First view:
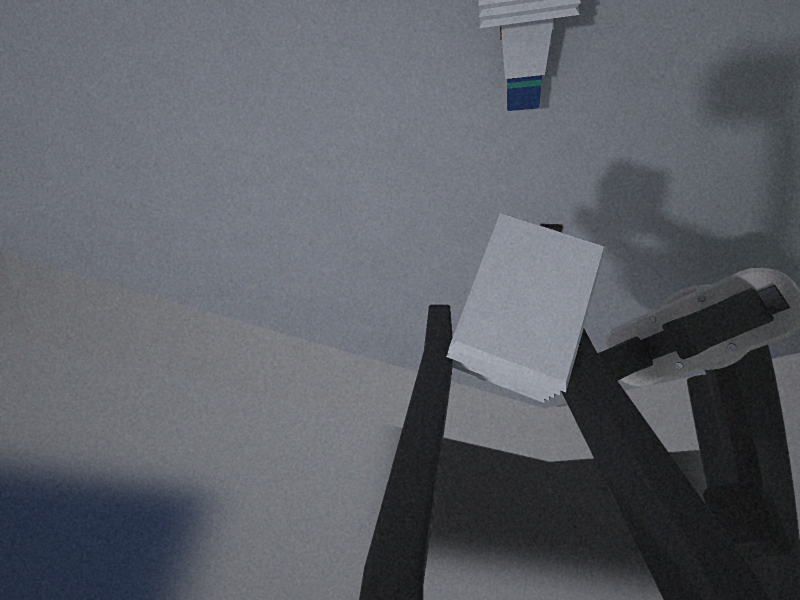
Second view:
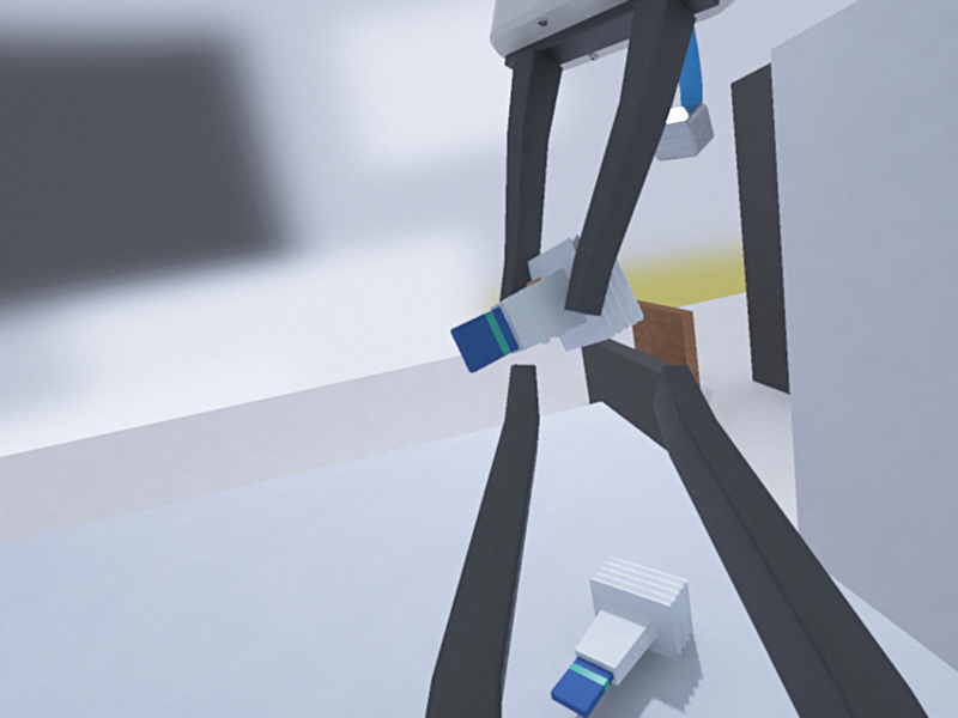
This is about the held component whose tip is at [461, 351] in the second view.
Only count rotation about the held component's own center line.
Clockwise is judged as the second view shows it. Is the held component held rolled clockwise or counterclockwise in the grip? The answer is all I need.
counterclockwise

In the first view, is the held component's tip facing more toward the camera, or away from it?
away

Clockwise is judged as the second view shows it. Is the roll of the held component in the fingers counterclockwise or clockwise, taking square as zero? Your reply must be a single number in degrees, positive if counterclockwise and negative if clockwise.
21

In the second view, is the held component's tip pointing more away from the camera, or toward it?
toward

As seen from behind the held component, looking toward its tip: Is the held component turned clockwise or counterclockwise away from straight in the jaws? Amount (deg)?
clockwise, 21°

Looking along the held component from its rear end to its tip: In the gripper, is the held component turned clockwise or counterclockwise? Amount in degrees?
clockwise, 21°
